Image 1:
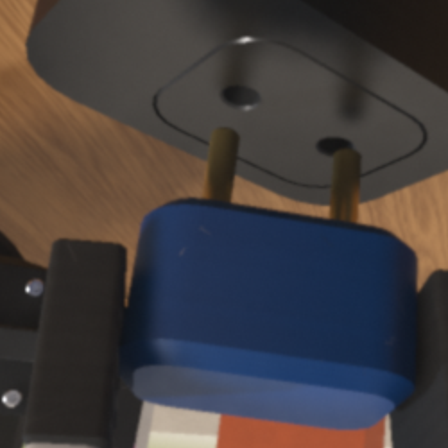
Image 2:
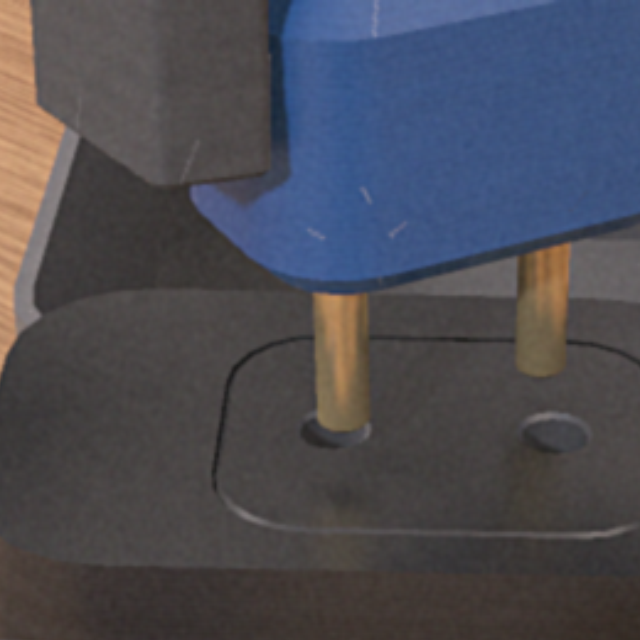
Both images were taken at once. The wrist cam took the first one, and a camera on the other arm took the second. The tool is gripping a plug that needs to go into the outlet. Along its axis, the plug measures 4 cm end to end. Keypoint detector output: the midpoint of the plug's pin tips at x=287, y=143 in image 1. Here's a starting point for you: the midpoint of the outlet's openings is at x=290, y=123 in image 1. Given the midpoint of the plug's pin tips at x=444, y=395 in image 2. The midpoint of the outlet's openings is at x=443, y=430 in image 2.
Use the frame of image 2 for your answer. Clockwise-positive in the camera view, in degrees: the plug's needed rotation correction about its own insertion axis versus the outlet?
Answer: 29.6°
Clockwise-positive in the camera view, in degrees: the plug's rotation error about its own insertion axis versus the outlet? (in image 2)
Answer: -29.6°
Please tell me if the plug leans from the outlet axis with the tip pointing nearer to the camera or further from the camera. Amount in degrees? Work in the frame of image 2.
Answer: 2.6° nearer
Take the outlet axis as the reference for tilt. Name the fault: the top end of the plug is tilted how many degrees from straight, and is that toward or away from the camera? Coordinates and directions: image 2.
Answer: 2.6 degrees away from the camera
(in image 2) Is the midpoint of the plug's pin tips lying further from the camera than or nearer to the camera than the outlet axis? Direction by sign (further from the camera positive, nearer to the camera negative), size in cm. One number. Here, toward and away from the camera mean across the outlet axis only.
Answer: 0.0
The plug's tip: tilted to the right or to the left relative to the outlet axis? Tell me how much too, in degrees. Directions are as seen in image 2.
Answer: 1.1° right
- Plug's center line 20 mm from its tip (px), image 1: x=274, y=261
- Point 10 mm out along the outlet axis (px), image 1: x=283, y=180
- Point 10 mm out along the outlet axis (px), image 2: x=446, y=329
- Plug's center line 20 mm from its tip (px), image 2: x=444, y=176
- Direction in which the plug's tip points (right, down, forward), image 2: [0.00, 0.81, 0.59]
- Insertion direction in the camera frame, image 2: [-0.02, 0.78, 0.62]
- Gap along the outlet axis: 0.4 cm
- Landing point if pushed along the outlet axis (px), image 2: x=443, y=430
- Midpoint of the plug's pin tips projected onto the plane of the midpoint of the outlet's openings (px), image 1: x=289, y=123
